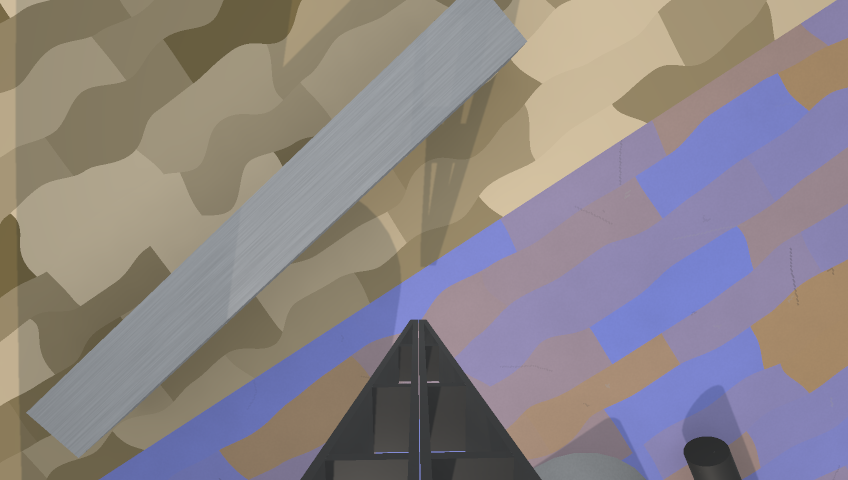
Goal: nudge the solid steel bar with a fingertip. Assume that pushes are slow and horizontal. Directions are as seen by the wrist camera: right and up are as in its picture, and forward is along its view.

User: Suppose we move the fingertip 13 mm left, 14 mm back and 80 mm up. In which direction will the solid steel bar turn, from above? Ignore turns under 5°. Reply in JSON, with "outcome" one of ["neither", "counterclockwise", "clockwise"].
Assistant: {"outcome": "counterclockwise"}

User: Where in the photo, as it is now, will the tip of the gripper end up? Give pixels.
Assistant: (377, 88)

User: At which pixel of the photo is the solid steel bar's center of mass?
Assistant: (277, 230)
